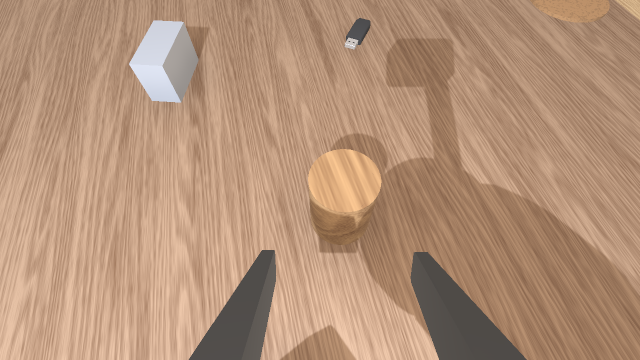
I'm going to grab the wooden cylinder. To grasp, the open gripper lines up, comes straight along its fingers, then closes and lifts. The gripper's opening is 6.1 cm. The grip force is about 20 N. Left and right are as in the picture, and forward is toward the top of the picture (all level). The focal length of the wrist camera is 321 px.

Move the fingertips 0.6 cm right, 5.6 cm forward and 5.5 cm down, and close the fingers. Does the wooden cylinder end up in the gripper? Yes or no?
Yes

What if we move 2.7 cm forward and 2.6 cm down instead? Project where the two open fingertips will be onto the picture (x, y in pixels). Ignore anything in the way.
(284, 228) and (393, 230)

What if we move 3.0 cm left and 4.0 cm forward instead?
(221, 185) and (340, 186)
